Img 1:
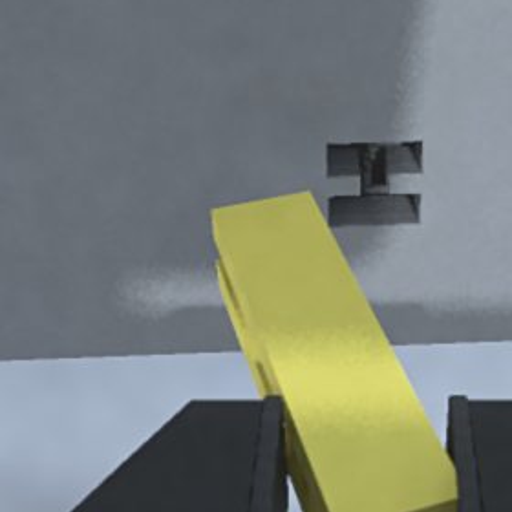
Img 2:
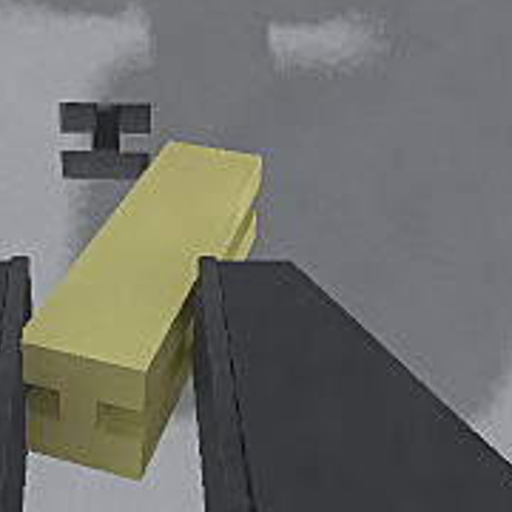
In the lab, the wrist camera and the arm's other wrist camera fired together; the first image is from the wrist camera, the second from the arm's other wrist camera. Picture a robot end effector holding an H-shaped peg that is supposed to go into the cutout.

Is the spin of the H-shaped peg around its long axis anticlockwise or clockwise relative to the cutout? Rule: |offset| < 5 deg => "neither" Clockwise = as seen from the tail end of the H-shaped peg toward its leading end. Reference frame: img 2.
neither

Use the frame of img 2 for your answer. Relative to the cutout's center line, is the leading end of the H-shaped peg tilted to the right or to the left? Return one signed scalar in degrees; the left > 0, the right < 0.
-16

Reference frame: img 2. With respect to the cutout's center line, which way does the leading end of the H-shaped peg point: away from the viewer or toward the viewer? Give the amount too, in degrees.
away, 7 deg

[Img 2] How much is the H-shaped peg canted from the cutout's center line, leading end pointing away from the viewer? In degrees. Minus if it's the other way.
+7
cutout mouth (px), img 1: (374, 185)
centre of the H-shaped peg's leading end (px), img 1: (263, 239)
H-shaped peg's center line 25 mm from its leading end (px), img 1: (371, 485)
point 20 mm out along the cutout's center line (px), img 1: (394, 326)
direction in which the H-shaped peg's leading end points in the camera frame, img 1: [-0.34, -0.65, 0.68]
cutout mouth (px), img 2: (105, 143)
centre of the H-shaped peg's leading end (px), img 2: (211, 191)
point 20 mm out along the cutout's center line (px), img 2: (86, 286)
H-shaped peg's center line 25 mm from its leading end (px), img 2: (108, 362)
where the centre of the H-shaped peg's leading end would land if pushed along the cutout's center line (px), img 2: (209, 143)
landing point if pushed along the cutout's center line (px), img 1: (265, 192)

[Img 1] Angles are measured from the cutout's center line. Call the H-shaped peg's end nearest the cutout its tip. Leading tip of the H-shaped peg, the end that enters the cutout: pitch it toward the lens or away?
Away

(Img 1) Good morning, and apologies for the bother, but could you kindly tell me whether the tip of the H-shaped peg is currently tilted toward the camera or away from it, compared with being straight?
Toward
